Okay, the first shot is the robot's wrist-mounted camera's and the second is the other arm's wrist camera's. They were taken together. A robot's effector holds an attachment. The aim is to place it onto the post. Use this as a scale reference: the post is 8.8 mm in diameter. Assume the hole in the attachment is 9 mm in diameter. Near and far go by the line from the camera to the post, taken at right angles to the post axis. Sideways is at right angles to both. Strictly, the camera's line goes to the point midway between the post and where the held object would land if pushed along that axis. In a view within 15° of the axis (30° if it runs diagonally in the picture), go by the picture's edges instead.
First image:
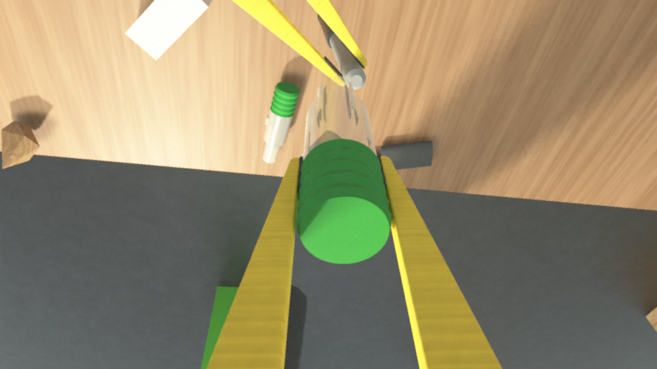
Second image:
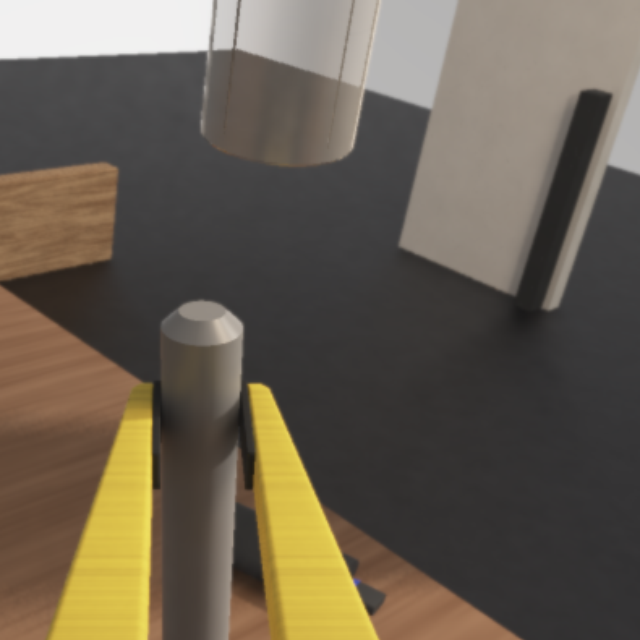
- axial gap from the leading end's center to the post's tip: 20.9 mm
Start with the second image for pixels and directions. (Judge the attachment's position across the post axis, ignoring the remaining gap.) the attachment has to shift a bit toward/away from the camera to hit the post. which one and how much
away, 10.1 mm
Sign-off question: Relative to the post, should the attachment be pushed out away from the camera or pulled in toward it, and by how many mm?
Out away from the camera, 10.1 mm
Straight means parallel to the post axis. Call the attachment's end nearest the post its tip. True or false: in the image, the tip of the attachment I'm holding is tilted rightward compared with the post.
False
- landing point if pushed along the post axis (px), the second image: (263, 357)
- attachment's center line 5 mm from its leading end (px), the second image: (284, 79)
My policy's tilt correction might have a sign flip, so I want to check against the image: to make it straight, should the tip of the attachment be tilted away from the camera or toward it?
The tip should be tilted toward the camera.
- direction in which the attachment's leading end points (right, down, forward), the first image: [-0.01, -0.58, 0.82]
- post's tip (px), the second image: (202, 310)
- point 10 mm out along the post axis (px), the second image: (204, 219)
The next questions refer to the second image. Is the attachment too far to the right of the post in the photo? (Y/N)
Y
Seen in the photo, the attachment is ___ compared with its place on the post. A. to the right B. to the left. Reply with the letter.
A
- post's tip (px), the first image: (356, 81)
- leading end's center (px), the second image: (276, 139)
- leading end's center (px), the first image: (335, 92)
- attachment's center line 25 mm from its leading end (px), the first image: (337, 124)
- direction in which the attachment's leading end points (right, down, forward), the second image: [-0.08, 0.80, 0.59]
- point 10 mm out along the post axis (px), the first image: (360, 90)
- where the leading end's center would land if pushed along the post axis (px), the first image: (329, 72)
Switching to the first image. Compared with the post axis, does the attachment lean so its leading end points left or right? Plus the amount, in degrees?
5° right
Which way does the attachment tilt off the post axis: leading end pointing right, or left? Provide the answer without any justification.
right
